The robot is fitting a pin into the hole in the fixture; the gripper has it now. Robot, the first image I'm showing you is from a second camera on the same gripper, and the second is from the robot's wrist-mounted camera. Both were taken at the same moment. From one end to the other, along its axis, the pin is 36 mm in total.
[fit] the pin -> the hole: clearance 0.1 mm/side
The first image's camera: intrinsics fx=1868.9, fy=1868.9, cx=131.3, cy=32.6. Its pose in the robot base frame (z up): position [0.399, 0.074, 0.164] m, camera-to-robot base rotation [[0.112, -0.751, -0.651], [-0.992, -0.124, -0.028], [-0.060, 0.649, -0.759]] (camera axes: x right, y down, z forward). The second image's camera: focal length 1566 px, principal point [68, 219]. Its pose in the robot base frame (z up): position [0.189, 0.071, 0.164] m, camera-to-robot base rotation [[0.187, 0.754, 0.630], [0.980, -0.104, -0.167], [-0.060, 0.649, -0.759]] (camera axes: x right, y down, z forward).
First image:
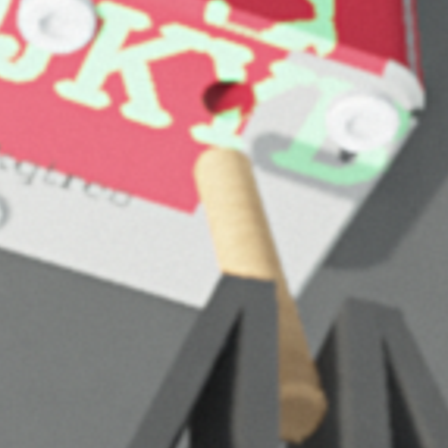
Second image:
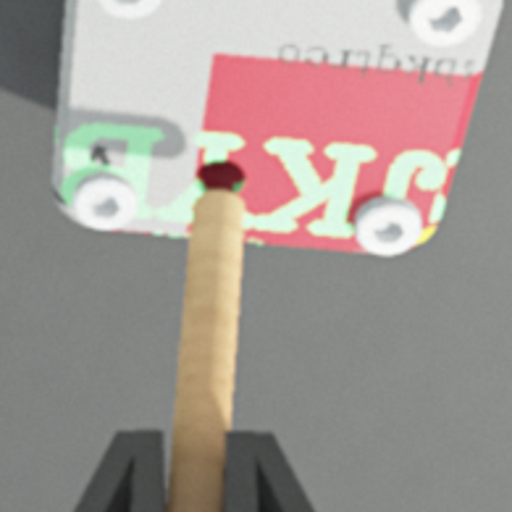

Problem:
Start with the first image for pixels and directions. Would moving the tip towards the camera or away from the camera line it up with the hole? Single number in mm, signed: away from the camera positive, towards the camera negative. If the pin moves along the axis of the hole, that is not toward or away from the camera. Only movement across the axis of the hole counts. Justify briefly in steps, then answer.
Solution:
The first image: tip at [223, 167], hole at [230, 99]
The second image: tip at [218, 200], hole at [220, 179]
Let g be the gap along the axis, d the offset away from the first image's camera, and s the offset to the right in the first image
s ≈ -0.4 mm
In the first image it looks 5.9 mm out along the axis: 0.68 g + 0.74 d = 5.9
In the second image it looks 2.0 mm out along the axis: 0.63 g - 0.76 d + 0.18 s = 2.0
Solving: g = 6.1 mm, d = 2.3 mm
=> -2.3
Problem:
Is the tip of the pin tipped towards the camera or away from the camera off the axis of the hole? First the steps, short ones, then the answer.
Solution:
If it were straight, the pin would be seen about 45° from end-on
It's seen about 30° from end-on
Its rear end leans 45 - 30 = 15° towards the camera, so its tip points away from the camera
=> away
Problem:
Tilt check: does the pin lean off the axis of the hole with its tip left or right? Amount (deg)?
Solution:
9° left
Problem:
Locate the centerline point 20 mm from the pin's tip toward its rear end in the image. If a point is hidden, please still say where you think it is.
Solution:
[257, 291]
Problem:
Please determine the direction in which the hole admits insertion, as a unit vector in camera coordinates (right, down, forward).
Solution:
[0.06, -0.65, 0.76]
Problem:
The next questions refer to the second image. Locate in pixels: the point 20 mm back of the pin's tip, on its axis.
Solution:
[204, 387]
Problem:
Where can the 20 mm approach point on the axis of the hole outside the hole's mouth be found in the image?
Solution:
[223, 317]
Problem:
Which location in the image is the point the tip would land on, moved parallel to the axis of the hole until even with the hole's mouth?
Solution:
[218, 160]
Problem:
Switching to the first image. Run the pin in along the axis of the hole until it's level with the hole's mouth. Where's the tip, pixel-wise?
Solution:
[224, 118]
